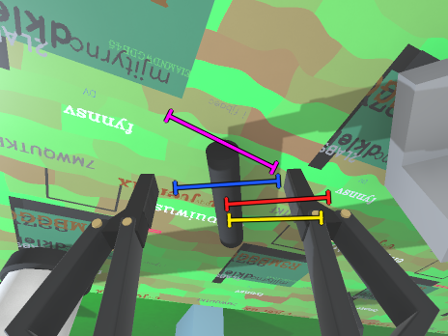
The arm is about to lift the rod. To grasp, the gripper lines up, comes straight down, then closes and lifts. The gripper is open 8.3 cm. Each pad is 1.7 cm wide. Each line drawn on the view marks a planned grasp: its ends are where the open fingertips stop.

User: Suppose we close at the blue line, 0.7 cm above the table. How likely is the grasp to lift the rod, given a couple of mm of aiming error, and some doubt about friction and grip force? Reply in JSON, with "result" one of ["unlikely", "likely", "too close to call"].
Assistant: {"result": "likely"}
